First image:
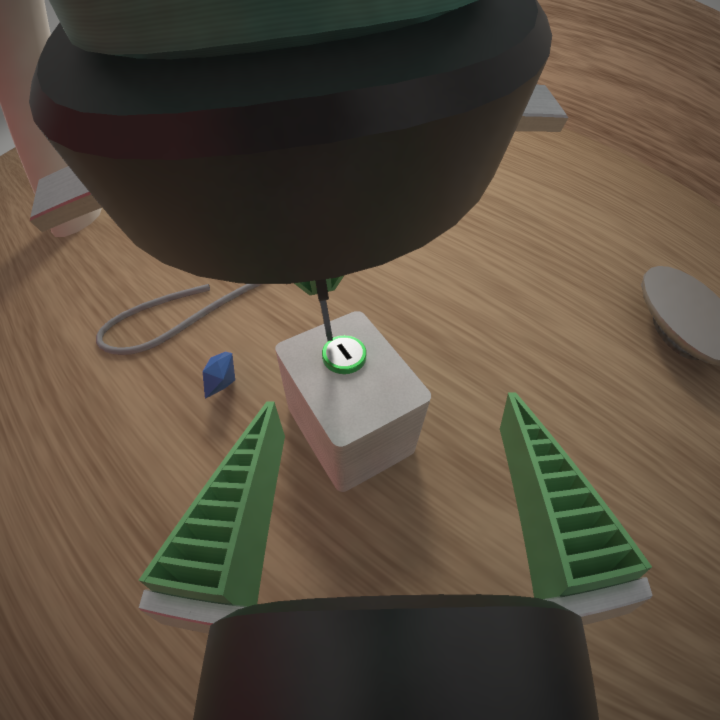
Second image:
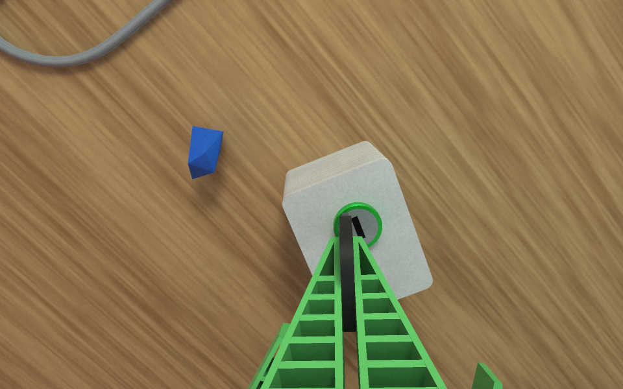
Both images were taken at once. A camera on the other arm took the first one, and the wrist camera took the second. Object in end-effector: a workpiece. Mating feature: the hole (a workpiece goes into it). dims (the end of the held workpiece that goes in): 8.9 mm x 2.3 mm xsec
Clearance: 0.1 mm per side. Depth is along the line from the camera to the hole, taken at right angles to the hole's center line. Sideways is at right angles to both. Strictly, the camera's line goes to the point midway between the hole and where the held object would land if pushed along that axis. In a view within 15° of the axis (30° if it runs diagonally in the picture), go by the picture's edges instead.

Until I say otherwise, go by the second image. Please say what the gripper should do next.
Tilt the workpiece's rear end 5° right, pivoting on its leading end. Turn it 18° counterclockwise, as seen from its rear end. Shift the workpiece 3 mm right and 7 mm farther from the camera. Then push it straight in.

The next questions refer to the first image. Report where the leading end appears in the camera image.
[329, 337]

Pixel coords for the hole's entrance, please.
[344, 351]

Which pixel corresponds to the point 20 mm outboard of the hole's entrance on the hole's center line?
[343, 316]

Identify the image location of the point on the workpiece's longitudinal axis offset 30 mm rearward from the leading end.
[319, 284]

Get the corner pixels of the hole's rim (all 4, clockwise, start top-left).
[336, 345], [341, 343], [352, 357], [347, 360]

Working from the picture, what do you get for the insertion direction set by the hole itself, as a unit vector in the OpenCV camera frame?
[-0.02, 0.63, 0.78]

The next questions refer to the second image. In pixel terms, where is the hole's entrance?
[358, 227]

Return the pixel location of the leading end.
[345, 216]

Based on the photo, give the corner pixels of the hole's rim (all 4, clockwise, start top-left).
[350, 218], [357, 215], [365, 237], [359, 239]

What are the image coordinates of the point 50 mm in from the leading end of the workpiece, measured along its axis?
[347, 282]

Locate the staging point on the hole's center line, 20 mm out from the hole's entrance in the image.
[366, 247]

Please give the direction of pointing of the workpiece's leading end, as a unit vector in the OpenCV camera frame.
[0.06, -0.29, 0.96]

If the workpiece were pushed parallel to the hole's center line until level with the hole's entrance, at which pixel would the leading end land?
[344, 213]

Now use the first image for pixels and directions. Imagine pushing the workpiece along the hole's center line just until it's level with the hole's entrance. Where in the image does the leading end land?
[329, 342]

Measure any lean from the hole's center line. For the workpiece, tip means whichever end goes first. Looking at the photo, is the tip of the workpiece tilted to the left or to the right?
To the right.
